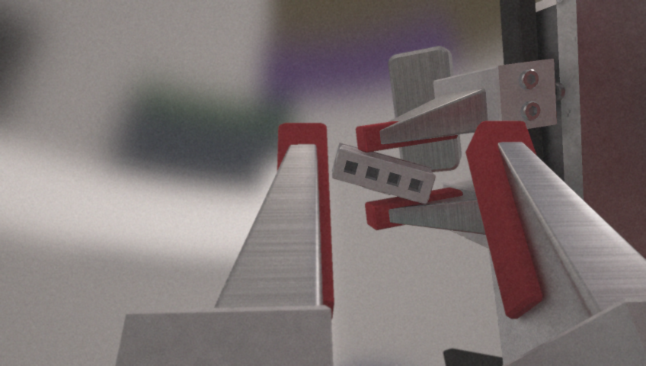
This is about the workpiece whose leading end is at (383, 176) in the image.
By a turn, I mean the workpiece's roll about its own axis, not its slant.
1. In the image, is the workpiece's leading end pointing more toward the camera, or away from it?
Toward
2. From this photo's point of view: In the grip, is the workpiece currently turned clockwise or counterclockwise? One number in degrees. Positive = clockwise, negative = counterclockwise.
+22.6
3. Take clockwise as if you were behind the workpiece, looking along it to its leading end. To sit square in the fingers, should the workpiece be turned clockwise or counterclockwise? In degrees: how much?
22.6° clockwise
